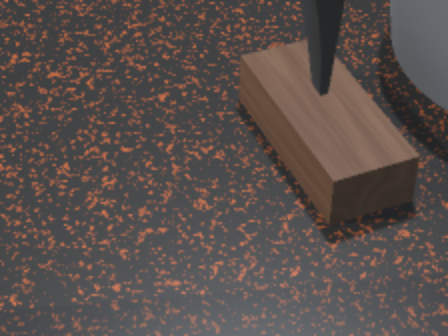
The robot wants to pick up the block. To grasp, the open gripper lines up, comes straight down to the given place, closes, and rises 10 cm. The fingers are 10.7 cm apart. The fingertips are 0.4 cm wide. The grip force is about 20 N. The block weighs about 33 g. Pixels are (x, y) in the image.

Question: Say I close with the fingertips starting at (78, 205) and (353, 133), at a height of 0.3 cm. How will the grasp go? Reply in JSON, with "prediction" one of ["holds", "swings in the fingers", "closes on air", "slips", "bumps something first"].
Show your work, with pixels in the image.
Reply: Way in: a finger hits the block at (359, 101).
Answer: {"prediction": "bumps something first"}
